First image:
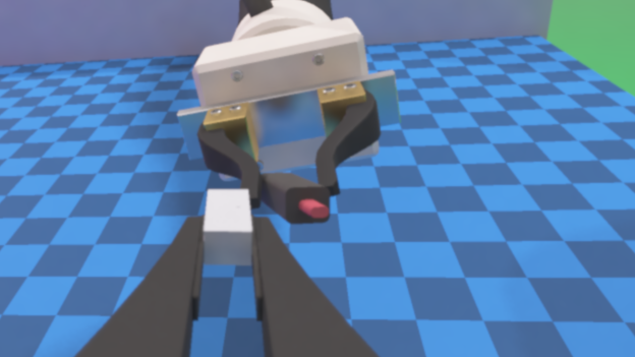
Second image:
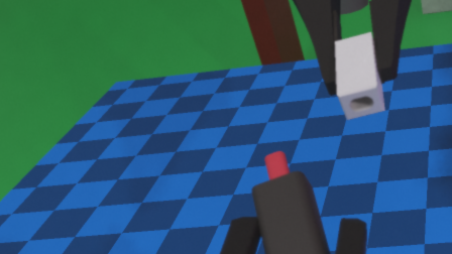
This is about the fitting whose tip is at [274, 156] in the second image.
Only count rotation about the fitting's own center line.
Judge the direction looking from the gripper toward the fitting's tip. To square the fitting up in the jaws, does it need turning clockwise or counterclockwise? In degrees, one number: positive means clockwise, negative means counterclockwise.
10

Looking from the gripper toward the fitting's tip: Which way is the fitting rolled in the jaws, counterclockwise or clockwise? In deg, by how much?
Counterclockwise, 10 deg

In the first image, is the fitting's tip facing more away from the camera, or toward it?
Toward

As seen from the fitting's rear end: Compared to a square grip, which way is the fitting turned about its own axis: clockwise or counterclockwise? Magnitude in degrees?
Counterclockwise, 10 deg
